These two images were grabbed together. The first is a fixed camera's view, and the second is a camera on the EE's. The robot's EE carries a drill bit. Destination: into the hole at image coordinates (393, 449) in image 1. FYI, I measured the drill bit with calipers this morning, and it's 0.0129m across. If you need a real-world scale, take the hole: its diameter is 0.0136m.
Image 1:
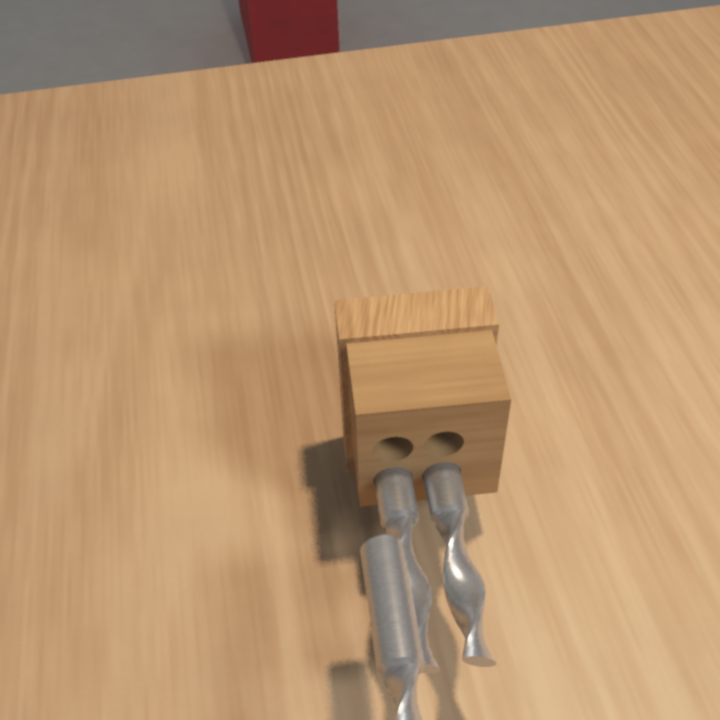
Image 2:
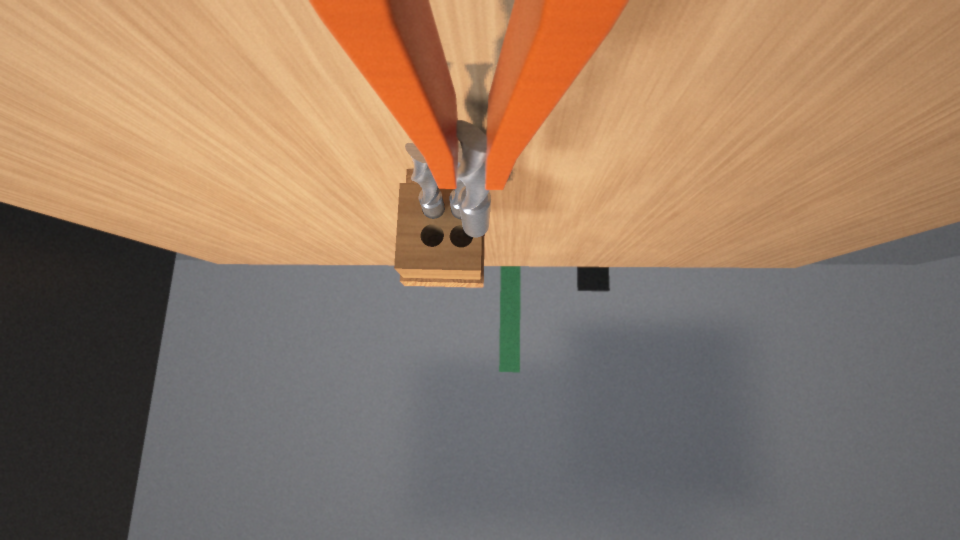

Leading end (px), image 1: (381, 544)
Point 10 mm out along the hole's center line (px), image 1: (397, 474)
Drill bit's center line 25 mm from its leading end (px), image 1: (393, 620)
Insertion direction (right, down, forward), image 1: [-0.10, -0.73, 0.67]
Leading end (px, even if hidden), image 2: (475, 224)
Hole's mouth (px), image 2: (461, 236)
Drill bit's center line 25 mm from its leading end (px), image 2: (475, 209)
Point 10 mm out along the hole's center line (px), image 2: (460, 231)
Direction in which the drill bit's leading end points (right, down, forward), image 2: [0.00, 0.15, 0.99]
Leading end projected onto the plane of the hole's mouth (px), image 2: (475, 244)
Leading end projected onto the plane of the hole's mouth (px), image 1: (367, 443)
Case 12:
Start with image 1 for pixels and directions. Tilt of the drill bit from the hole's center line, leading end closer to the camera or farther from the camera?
Farther
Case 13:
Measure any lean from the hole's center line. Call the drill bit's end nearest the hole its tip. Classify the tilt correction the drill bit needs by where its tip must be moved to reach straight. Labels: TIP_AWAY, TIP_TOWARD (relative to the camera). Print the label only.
TIP_TOWARD
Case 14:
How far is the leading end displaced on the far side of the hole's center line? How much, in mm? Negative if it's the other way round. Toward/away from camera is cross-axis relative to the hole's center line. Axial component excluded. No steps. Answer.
-5.5
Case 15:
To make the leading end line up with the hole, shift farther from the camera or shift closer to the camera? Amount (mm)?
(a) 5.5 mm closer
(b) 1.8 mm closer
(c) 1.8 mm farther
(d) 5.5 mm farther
d
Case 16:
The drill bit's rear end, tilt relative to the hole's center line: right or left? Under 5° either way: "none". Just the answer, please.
none
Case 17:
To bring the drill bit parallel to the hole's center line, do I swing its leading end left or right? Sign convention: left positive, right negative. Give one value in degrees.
-1
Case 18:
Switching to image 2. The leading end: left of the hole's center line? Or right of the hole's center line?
Right
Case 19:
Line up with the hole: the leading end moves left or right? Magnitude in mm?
8.0 mm left
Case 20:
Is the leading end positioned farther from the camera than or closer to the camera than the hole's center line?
Closer
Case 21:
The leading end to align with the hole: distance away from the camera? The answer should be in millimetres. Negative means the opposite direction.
+5.5
